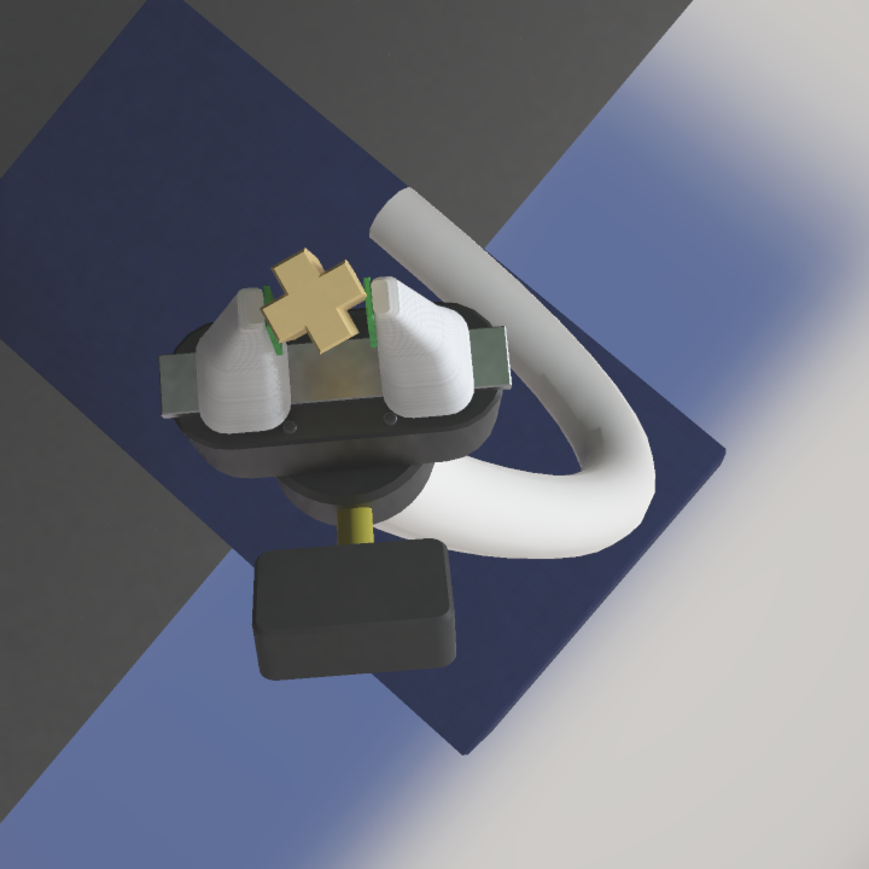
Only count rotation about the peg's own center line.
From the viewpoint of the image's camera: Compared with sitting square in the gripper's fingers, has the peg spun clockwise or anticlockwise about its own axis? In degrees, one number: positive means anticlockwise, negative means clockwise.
24
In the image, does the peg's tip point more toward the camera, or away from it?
Toward
